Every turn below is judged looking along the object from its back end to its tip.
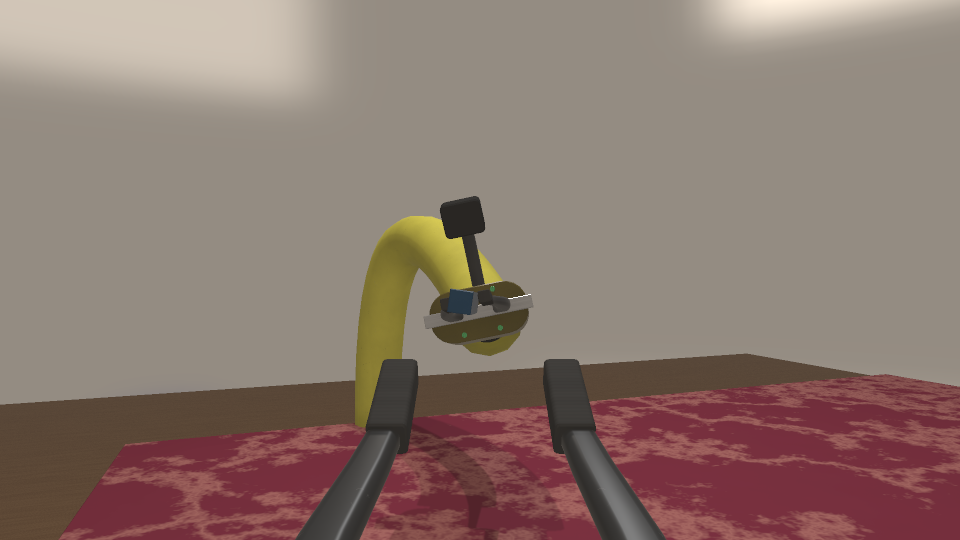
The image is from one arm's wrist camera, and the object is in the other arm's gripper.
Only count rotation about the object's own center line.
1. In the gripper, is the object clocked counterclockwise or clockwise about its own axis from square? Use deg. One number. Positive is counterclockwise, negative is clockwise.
+19.7

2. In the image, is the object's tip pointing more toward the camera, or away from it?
Toward

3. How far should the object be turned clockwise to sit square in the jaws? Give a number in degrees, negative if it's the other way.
+19.7
